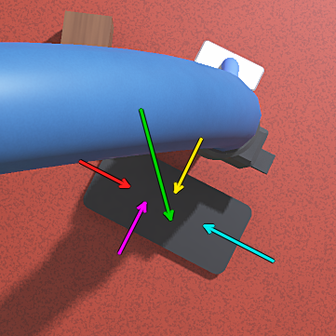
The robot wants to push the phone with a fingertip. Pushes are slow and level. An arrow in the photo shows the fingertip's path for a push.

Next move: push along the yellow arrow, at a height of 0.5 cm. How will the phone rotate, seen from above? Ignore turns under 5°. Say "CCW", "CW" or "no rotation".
no rotation
